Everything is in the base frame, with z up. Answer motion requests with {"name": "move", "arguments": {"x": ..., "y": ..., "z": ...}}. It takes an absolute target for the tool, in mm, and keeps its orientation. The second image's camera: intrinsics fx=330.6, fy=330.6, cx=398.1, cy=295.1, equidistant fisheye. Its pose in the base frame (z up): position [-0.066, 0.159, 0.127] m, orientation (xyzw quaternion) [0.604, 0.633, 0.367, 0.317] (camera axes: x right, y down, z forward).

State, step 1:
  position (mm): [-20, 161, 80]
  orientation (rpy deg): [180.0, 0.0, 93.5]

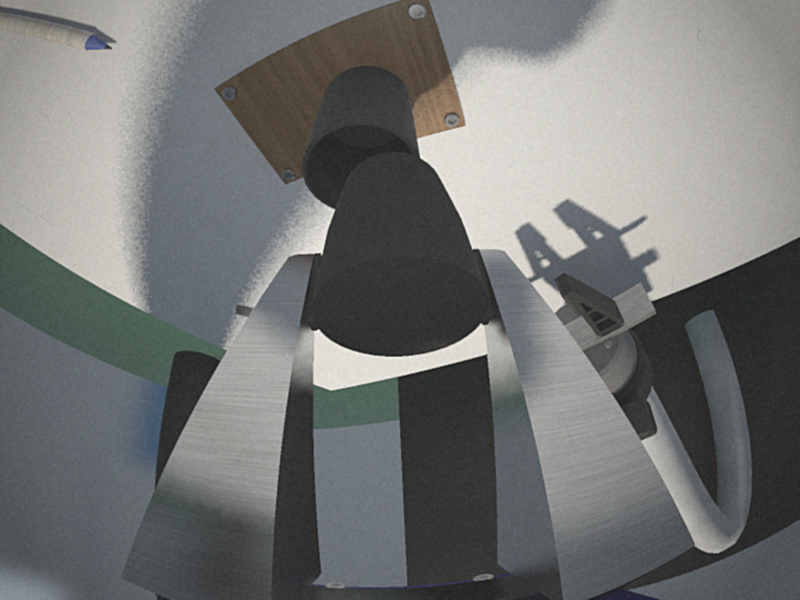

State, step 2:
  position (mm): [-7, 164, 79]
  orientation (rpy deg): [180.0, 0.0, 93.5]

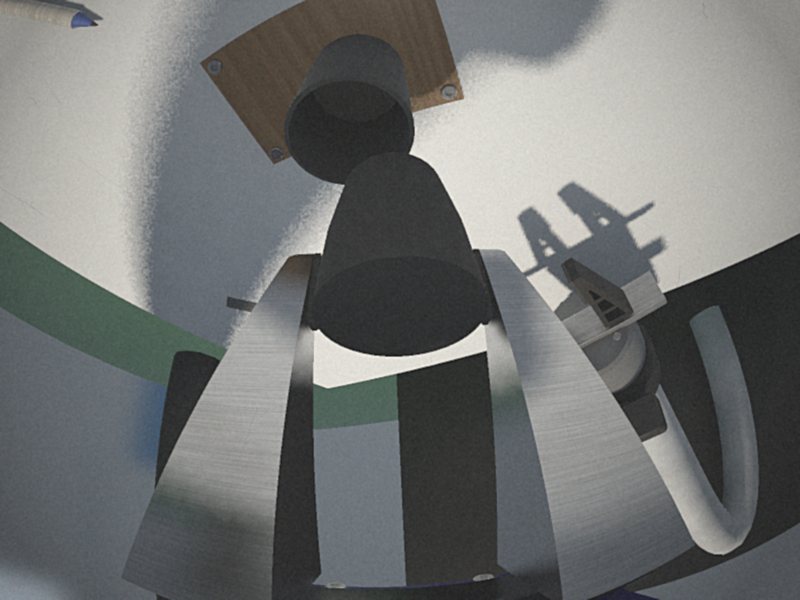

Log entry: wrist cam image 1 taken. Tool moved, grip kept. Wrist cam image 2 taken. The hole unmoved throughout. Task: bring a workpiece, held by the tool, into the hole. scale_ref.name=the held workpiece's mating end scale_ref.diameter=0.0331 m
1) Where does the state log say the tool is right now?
[-7, 164, 79]

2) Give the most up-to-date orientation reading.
[180.0, 0.0, 93.5]
